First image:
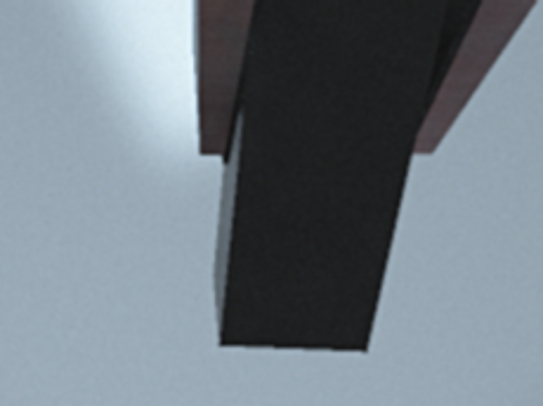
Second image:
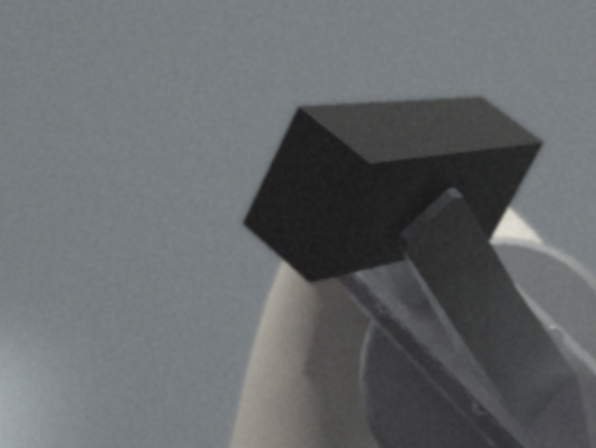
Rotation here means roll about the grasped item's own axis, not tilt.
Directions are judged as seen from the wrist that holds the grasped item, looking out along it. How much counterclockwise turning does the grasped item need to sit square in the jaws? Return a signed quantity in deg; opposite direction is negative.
5
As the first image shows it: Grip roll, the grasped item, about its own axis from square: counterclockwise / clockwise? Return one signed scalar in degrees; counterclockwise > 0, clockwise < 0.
-5
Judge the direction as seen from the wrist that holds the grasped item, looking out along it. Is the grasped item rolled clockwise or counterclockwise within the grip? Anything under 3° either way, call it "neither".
Clockwise
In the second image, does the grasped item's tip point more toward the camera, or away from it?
Toward
